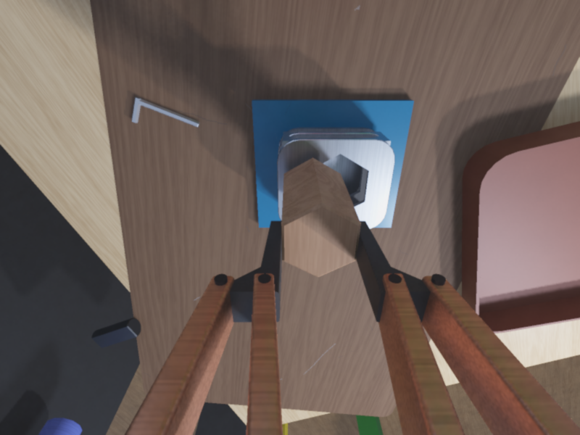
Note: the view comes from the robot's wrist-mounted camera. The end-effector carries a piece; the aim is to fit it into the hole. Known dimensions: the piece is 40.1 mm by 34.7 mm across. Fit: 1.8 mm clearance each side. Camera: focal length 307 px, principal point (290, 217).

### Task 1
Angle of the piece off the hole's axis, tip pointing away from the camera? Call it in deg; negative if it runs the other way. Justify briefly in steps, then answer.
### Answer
If it were straight, the piece would be seen about 23° from end-on
It's seen about 23° from end-on
Its rear end leans 23 - 23 = 0°
Answer: 0
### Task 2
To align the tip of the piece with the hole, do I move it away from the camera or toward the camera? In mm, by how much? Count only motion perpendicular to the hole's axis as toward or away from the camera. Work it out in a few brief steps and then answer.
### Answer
Tip at (311, 187), hole at (337, 186)
Gap along the axis ≈ 7.9 mm
Pushed straight in, it lands at (310, 183)
Its miss has a component of 10.3 px toward the camera
Scale that way ≈ 1.4 px/mm
Offset = 10.3 / 1.4 = 7.4 mm
Answer: Away, 7.4 mm
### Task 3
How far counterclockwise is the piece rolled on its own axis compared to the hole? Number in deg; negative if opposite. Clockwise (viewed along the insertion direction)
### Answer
0
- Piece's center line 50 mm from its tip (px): (317, 228)
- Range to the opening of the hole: 20.6 cm
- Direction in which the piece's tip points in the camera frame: [0.00, -0.48, 0.88]
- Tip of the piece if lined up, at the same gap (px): (339, 191)
